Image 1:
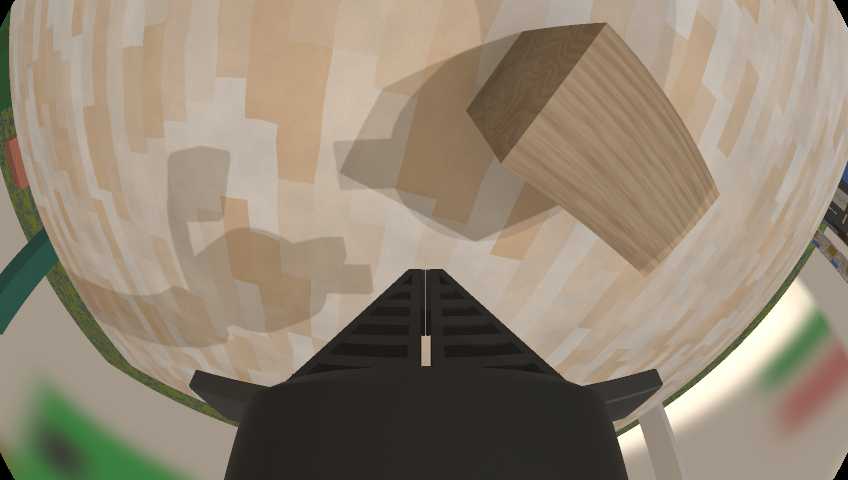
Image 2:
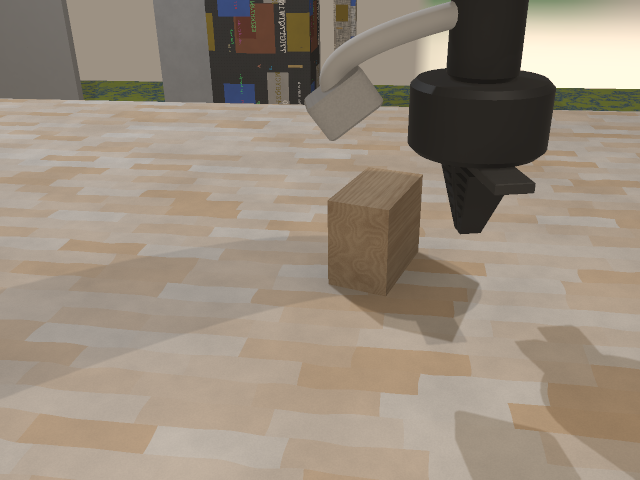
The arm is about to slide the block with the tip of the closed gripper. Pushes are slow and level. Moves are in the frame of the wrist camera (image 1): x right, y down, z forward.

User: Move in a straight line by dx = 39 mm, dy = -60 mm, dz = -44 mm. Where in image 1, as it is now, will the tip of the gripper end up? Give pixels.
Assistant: [581, 58]

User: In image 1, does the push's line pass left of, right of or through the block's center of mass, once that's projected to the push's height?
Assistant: Left of it

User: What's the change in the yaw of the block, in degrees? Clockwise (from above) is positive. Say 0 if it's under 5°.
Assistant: 46
